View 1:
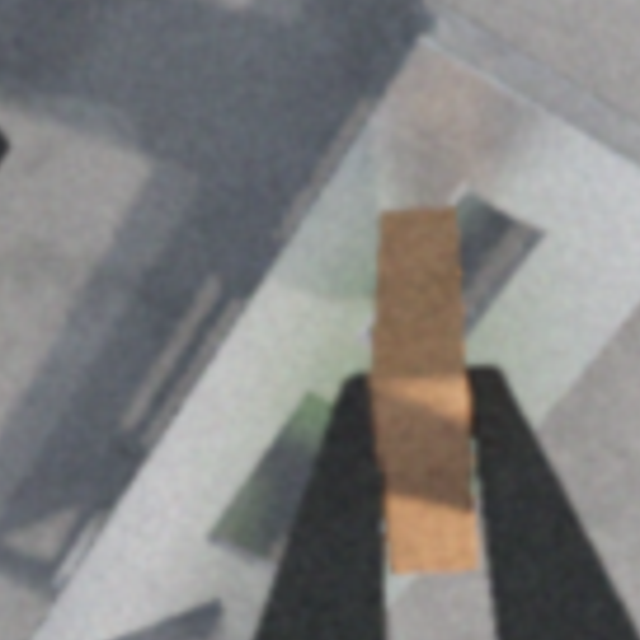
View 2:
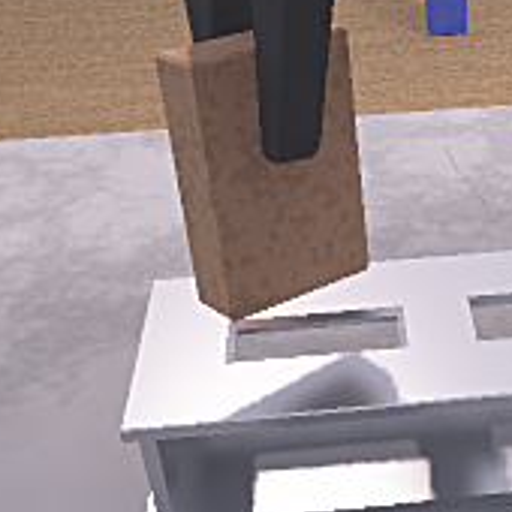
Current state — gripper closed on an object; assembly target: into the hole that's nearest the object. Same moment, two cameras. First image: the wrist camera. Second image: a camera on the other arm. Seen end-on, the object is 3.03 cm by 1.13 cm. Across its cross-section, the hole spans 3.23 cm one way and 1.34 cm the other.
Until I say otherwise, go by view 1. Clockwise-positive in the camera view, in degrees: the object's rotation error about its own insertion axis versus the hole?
-36°
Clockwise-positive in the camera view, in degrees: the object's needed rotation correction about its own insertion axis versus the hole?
36°
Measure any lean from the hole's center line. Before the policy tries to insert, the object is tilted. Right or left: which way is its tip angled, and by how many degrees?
Left, 3 degrees
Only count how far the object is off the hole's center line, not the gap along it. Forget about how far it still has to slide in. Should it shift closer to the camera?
No
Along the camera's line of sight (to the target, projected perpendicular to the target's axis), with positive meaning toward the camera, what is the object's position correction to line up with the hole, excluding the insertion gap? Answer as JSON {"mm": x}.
{"mm": -6.4}
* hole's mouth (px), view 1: (447, 286)
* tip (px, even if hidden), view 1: (424, 293)
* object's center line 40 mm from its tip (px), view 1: (426, 454)
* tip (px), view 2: (286, 287)
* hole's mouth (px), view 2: (316, 334)
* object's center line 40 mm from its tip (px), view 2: (257, 73)
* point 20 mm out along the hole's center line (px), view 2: (304, 243)
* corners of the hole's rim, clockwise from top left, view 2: (235, 323), (396, 309), (400, 344), (231, 359)
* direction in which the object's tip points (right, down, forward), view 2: [0.04, 0.85, 0.52]
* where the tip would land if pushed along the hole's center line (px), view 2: (295, 352)
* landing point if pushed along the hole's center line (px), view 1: (428, 251)
